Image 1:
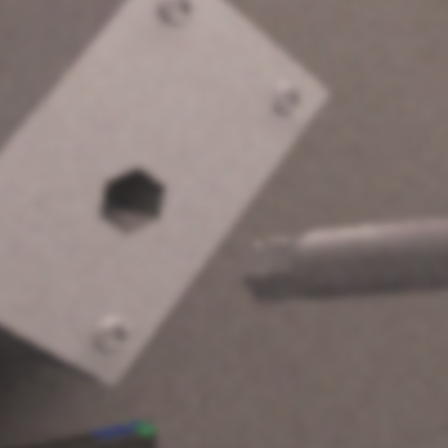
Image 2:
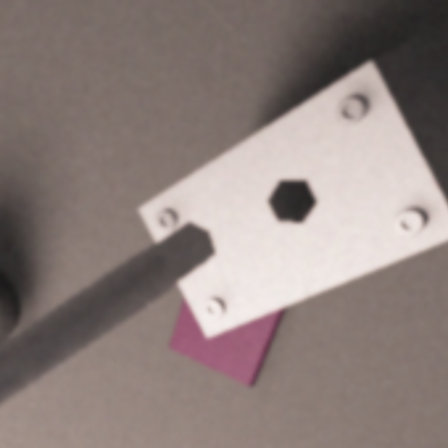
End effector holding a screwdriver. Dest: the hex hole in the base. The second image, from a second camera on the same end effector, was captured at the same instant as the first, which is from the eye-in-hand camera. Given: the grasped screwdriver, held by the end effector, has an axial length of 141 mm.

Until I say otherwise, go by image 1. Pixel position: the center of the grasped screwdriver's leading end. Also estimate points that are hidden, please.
[266, 270]
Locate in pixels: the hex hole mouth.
[133, 200]
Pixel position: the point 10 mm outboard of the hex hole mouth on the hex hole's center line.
[176, 211]
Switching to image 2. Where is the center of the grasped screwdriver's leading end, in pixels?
[198, 242]
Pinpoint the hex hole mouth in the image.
[291, 201]
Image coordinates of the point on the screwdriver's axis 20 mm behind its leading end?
[109, 302]
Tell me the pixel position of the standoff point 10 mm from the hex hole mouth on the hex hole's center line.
[258, 221]
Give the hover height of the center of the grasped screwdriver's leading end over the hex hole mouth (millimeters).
30
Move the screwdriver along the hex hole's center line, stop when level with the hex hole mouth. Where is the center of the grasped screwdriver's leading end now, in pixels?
[306, 179]
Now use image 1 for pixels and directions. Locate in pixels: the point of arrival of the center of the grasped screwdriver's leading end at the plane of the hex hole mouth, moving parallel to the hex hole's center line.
[127, 235]
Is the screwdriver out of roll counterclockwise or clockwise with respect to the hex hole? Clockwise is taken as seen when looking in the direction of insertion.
Clockwise
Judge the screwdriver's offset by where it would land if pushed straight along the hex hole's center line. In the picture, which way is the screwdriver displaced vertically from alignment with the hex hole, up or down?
Down
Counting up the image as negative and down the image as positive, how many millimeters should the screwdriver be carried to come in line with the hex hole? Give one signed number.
-5 mm
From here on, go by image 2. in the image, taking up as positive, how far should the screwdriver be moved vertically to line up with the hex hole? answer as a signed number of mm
-2 mm
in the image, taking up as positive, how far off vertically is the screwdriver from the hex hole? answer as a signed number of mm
+2 mm
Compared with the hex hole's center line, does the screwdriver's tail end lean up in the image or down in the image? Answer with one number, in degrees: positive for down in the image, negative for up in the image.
3
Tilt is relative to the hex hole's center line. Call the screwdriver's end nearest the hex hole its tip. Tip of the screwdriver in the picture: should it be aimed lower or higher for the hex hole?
lower
